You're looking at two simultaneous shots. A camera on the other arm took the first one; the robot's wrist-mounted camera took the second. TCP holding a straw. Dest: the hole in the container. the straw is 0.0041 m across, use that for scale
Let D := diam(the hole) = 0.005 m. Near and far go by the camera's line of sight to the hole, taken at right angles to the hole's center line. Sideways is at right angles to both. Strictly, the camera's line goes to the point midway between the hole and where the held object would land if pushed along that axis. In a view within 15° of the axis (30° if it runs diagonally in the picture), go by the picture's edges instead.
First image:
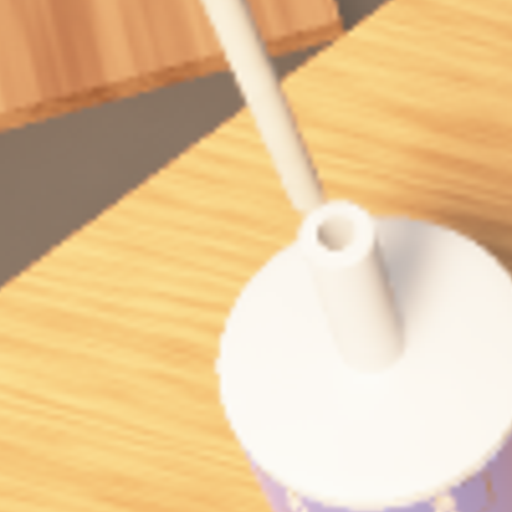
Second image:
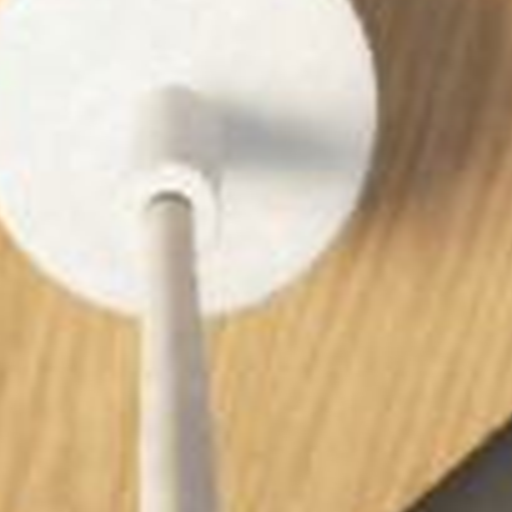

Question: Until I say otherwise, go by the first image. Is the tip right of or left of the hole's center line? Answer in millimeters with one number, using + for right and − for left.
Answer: -1.8
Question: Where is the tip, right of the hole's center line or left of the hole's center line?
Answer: left
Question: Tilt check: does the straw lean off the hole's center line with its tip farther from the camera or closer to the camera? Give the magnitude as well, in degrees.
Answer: closer, 2.2°
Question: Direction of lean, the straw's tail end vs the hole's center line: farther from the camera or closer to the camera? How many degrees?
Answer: farther, 2.2°
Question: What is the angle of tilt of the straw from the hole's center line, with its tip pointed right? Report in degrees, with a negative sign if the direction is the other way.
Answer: 2.4
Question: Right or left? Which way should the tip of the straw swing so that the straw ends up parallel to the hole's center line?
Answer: left
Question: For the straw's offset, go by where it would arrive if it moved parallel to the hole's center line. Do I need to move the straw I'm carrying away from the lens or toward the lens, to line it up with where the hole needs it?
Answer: I need to move it toward the lens.
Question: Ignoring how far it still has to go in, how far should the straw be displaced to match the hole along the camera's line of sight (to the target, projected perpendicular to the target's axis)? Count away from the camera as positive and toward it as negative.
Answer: -0.9 mm
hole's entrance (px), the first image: (336, 232)
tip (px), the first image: (308, 197)
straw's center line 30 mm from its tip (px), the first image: (247, 54)
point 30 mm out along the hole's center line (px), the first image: (294, 102)
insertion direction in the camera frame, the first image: [-0.01, 0.44, 0.90]
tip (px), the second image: (169, 223)
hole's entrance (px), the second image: (170, 218)
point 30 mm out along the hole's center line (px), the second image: (165, 339)
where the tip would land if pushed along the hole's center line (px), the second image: (170, 195)
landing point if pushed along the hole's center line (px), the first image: (320, 231)
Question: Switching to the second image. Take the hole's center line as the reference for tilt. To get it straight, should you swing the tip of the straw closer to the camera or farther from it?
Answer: closer
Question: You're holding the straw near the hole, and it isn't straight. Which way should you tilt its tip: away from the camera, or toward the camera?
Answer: toward
